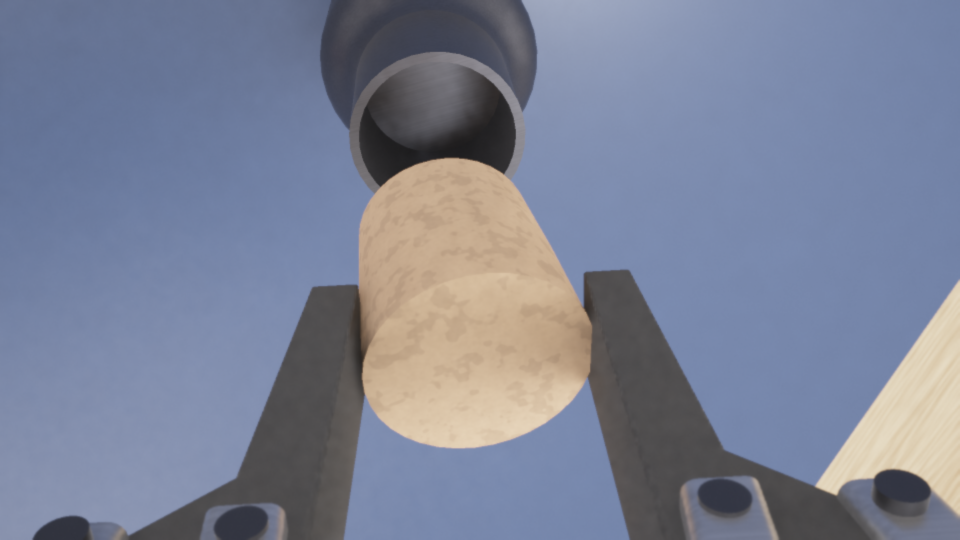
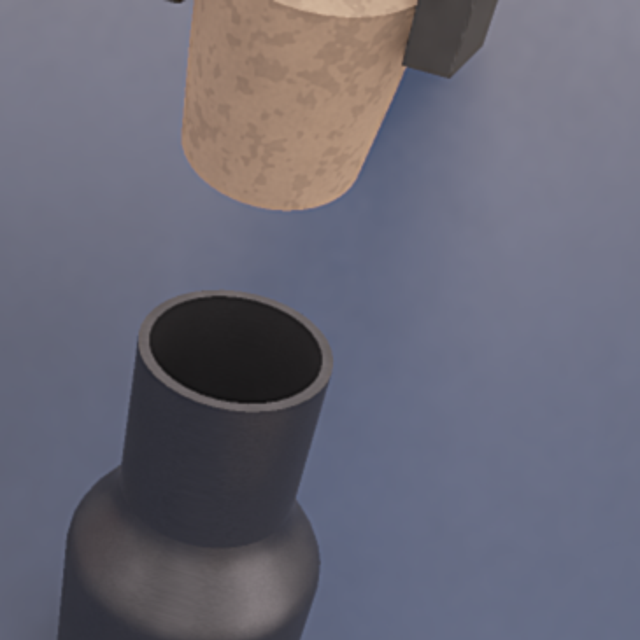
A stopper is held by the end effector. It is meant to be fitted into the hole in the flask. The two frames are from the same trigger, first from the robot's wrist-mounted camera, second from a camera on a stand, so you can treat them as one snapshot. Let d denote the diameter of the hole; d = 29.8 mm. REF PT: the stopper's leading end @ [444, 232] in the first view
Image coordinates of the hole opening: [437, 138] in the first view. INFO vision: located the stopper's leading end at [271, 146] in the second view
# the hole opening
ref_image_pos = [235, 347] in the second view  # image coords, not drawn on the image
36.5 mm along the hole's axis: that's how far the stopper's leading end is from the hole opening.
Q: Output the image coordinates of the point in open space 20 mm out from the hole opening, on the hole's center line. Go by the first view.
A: [442, 181]

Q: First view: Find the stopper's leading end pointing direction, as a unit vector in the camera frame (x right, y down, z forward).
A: [-0.18, -0.60, 0.78]

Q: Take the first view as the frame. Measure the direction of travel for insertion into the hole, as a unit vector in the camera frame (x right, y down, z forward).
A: [-0.08, -0.48, 0.87]

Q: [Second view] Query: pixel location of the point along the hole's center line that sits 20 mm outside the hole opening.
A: [257, 243]

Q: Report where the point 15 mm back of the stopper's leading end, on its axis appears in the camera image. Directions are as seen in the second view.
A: [295, 54]

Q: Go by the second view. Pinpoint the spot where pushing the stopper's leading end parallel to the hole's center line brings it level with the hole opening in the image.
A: [229, 350]

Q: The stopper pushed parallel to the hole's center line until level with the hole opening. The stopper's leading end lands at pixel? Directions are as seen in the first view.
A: [435, 146]

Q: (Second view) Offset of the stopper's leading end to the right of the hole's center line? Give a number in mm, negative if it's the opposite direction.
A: -0.9

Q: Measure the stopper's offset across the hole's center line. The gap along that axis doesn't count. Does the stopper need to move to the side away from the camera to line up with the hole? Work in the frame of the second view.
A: Yes

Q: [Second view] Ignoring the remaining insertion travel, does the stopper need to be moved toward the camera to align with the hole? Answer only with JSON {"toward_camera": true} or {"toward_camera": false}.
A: {"toward_camera": false}

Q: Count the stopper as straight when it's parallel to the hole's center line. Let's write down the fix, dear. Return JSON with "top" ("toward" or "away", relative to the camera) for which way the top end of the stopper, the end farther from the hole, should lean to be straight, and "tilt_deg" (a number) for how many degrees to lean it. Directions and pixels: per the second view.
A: {"top": "away", "tilt_deg": 10}

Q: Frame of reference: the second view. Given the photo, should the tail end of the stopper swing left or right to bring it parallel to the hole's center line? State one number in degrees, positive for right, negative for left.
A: -3

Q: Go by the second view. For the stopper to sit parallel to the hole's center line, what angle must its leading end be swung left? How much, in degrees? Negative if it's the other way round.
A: -3

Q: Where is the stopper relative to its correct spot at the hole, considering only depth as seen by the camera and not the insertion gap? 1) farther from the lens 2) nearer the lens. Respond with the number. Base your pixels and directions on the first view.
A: 1
